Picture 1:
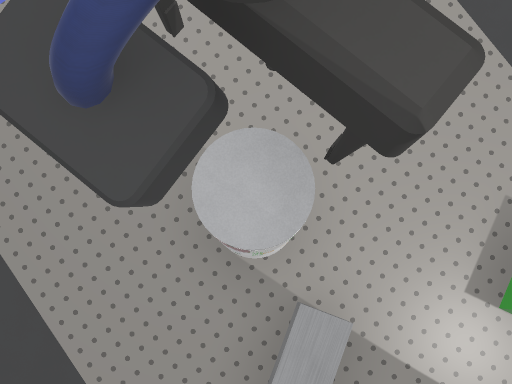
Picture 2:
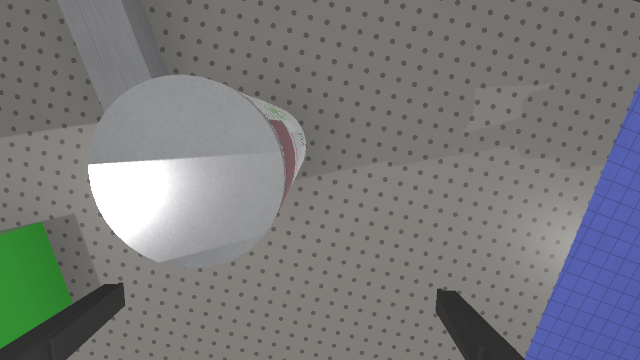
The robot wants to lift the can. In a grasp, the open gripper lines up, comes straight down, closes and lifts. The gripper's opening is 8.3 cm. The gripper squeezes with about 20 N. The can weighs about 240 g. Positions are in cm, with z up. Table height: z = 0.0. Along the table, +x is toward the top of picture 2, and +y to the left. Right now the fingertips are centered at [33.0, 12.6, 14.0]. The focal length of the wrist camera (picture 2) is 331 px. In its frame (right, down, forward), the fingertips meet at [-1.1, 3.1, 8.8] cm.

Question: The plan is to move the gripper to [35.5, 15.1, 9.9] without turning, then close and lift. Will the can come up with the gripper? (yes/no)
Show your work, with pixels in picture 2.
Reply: Open fingertips: [116, 178] and [335, 183]
Their height above the table: 9.9 cm
Way in: clear.
The fingers overlap it by 3.5 cm from their tips.
Width at the pads: 5.1 cm
Once gripped, the pads press on it about 5° from head-on.
Weight: about 240 g
Center of mass: [243, 154], 0.7 cm horizontally from the middle of where it's gripped
The pads can hold that.
Answer: yes
